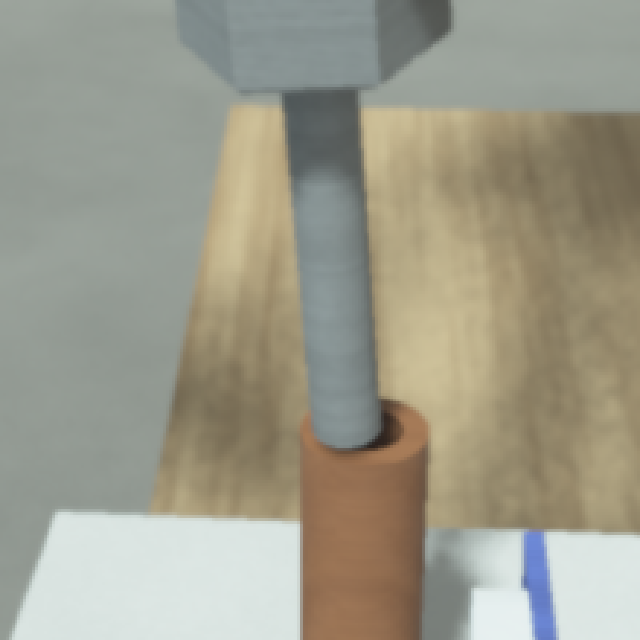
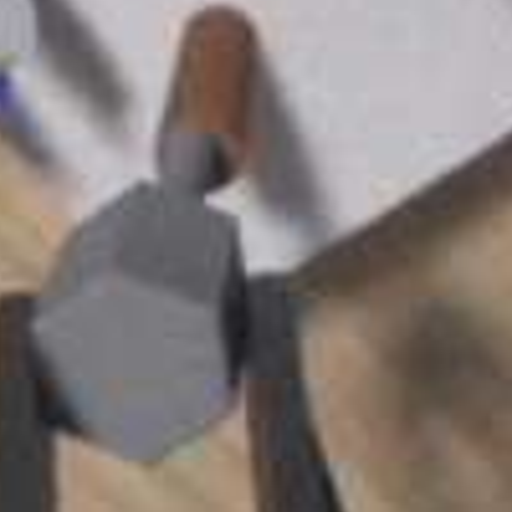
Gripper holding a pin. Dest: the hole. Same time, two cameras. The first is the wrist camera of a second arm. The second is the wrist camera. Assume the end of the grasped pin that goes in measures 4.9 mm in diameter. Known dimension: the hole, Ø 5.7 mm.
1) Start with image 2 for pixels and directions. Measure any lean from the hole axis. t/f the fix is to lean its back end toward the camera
false

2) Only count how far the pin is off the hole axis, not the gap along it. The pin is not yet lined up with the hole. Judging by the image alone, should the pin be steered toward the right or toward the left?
Toward the right

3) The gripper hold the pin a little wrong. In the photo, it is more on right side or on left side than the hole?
Left side

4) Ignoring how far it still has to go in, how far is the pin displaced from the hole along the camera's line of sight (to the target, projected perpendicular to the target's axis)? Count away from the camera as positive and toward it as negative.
-2 mm

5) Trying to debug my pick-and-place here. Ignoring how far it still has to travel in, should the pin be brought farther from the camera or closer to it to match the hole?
Farther

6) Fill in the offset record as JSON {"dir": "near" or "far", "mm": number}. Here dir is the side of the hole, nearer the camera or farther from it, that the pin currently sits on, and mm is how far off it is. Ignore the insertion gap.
{"dir": "near", "mm": 2}
